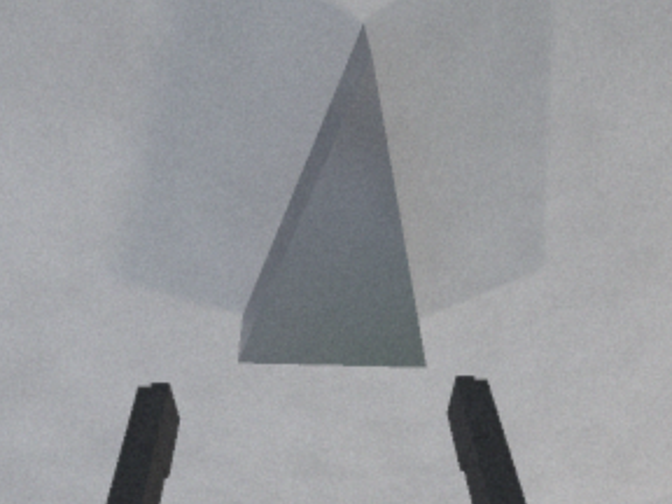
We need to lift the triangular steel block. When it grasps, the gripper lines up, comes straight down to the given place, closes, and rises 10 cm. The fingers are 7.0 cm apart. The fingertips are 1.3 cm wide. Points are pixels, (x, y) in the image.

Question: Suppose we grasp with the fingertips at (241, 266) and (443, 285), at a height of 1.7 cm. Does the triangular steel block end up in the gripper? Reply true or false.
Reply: true
